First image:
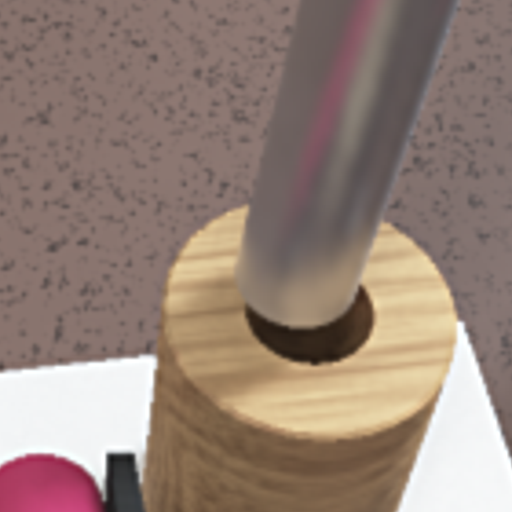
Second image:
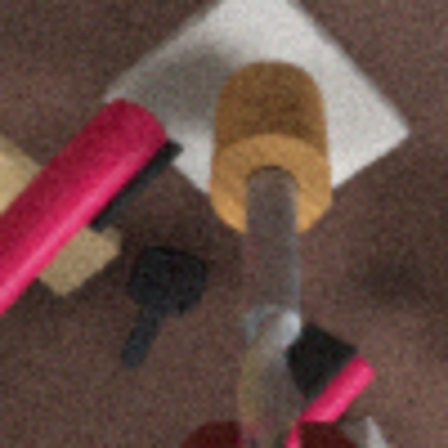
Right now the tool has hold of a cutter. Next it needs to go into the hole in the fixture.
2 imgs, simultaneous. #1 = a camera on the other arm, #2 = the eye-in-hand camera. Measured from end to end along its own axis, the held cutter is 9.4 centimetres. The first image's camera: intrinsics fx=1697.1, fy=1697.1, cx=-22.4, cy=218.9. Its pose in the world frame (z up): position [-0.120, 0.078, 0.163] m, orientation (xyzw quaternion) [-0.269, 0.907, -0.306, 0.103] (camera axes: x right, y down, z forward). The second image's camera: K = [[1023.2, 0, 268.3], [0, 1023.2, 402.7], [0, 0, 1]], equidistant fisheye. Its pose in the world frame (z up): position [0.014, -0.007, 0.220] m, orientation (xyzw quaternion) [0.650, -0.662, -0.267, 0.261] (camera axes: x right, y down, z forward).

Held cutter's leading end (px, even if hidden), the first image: [293, 282]
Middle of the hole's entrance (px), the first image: [309, 310]
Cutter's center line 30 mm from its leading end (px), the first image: [365, 43]
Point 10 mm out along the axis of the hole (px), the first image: [325, 239]
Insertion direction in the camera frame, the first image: [0.02, 0.61, 0.79]
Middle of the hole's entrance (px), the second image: [270, 188]
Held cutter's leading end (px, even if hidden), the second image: [270, 187]
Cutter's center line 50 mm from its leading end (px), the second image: [269, 363]
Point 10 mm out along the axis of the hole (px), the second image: [270, 215]
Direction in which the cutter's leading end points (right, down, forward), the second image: [0.00, -0.73, 0.69]
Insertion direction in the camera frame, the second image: [0.00, -0.69, 0.72]
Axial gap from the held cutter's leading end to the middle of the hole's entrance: 3 mm
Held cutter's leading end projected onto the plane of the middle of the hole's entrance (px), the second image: [270, 180]
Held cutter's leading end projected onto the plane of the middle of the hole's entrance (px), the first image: [289, 300]
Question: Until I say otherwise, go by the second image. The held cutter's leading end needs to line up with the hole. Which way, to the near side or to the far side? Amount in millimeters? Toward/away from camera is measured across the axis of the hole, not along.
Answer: Far side, 2 mm
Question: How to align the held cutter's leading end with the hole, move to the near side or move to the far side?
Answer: Far side
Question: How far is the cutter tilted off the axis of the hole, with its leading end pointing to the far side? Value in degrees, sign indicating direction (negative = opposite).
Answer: -2.8
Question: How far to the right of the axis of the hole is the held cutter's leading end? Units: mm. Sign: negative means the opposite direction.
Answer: 0
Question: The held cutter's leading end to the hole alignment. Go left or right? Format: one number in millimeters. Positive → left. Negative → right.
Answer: 0
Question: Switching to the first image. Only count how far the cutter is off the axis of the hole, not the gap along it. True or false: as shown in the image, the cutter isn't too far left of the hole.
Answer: False
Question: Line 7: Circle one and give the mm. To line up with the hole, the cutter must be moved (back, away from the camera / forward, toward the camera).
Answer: Forward, toward the camera, 1 mm
